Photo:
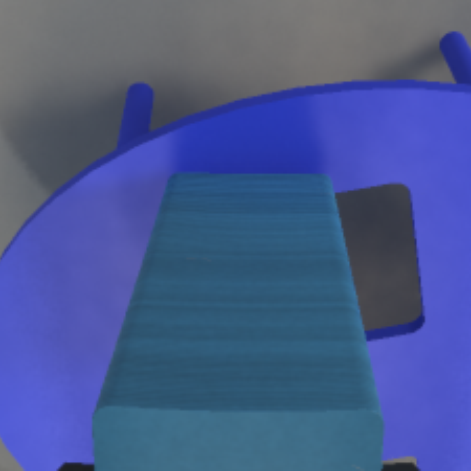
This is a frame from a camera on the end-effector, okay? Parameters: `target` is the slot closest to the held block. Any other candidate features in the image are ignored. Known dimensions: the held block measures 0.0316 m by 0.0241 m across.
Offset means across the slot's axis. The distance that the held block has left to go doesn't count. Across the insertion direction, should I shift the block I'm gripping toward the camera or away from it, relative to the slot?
I should shift it away from the camera.
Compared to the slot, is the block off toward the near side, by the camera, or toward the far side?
Toward the near side, 8 mm.
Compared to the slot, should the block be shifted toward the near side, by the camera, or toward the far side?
Toward the far side, 8 mm.
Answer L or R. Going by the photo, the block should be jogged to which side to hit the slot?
R
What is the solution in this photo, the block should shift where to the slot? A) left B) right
B
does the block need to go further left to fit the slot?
no
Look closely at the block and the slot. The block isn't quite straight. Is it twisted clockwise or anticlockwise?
clockwise
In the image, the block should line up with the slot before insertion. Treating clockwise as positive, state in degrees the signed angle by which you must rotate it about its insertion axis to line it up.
-9.3°
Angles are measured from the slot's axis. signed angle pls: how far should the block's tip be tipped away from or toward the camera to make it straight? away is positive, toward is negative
-15.8°
